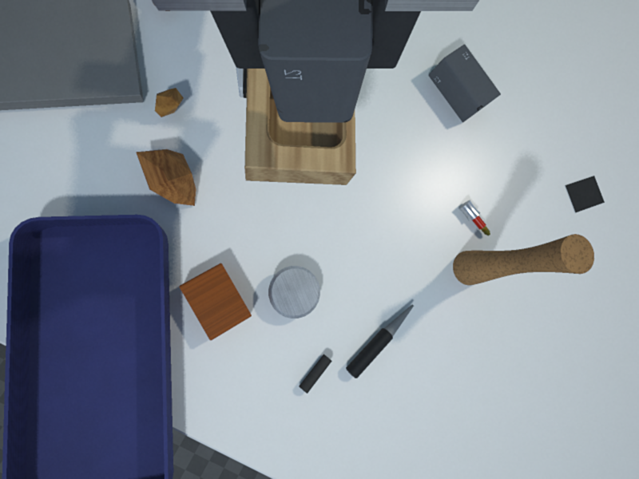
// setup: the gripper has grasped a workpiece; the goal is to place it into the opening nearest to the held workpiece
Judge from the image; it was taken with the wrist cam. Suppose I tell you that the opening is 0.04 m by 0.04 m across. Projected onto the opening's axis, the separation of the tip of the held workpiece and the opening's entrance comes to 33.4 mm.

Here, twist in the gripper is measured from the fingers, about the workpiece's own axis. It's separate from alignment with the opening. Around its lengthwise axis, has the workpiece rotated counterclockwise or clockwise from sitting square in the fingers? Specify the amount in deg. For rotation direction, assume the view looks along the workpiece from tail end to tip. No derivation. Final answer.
1° clockwise
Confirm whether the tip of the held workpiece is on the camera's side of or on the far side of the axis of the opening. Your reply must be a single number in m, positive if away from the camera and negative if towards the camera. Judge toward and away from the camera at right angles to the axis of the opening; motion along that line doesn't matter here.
-0.0048
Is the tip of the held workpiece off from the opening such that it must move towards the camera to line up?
no
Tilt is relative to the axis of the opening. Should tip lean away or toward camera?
toward
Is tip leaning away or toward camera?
away
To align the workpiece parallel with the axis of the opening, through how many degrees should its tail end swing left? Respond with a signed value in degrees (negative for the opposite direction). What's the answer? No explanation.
-6
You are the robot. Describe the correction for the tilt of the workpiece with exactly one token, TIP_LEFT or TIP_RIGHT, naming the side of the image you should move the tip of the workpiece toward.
TIP_LEFT
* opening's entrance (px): x=307, y=109
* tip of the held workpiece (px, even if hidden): x=316, y=85
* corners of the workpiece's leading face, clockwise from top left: x=280, y=49, x=352, y=50, x=351, y=121, x=279, y=121
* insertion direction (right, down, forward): [-0.16, 0.15, 0.98]
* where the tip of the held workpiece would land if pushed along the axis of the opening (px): x=306, y=117
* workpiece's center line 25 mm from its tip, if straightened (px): x=325, y=52
